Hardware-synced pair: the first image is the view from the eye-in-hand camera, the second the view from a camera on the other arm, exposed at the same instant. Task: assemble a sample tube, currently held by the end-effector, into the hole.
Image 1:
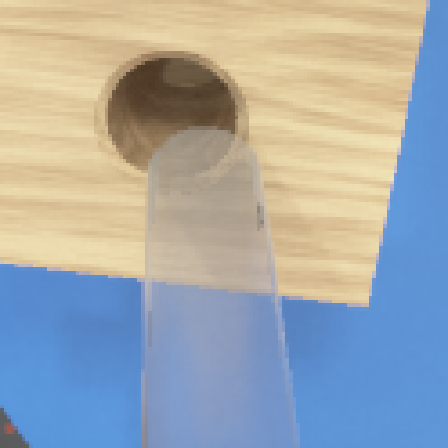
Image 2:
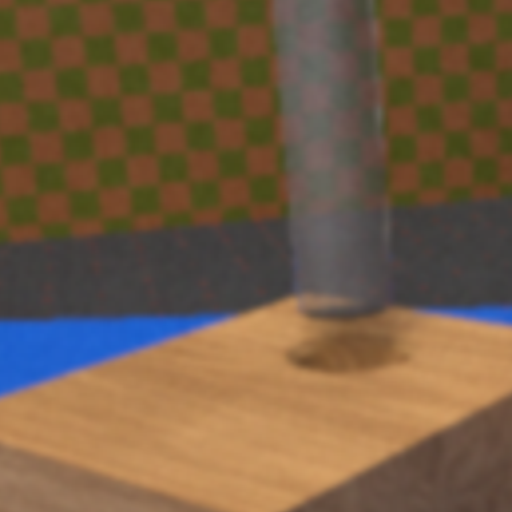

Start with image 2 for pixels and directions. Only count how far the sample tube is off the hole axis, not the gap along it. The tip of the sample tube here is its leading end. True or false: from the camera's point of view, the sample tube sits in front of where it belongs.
False

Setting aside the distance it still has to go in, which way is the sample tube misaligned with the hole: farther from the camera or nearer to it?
Farther

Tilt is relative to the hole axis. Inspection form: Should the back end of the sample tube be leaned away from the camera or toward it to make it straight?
The back end should be leaned 5.4° toward the camera.

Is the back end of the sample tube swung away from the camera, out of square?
Yes
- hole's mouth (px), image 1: (171, 123)
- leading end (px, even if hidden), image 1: (204, 176)
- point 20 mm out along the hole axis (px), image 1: (162, 174)
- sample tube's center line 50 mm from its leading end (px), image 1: (215, 364)
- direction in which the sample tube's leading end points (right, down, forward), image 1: [-0.06, -0.57, 0.82]
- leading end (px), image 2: (346, 311)
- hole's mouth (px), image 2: (352, 351)
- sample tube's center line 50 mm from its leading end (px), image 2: (326, 48)
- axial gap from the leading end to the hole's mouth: 5.4 mm
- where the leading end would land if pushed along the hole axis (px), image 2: (347, 338)
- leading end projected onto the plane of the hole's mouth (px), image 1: (205, 163)
